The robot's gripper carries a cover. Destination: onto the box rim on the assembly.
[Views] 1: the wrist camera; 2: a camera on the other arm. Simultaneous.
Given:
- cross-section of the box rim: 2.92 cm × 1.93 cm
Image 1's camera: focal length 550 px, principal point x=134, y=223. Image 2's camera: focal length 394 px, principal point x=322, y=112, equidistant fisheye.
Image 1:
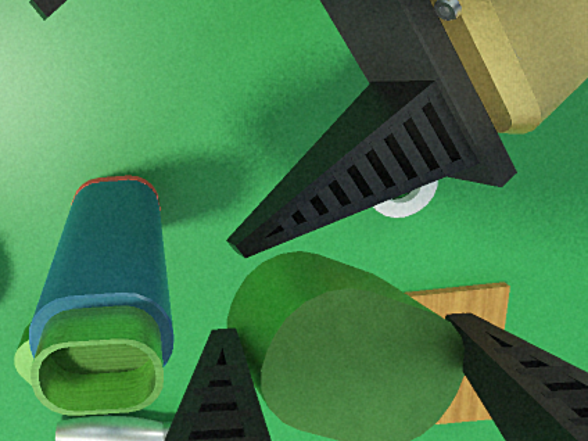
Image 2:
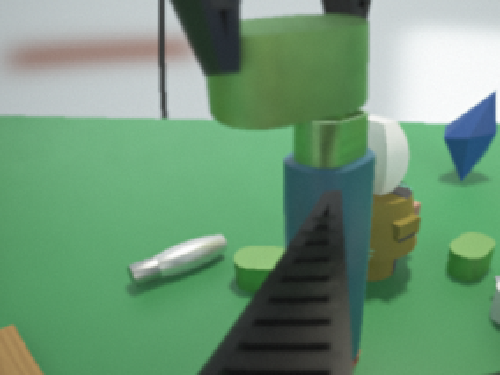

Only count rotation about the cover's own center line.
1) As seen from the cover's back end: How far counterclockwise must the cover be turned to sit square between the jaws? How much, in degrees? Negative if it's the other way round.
26

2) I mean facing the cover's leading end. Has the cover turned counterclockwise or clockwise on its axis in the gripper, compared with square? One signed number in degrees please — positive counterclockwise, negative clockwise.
26

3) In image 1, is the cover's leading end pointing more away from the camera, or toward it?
away
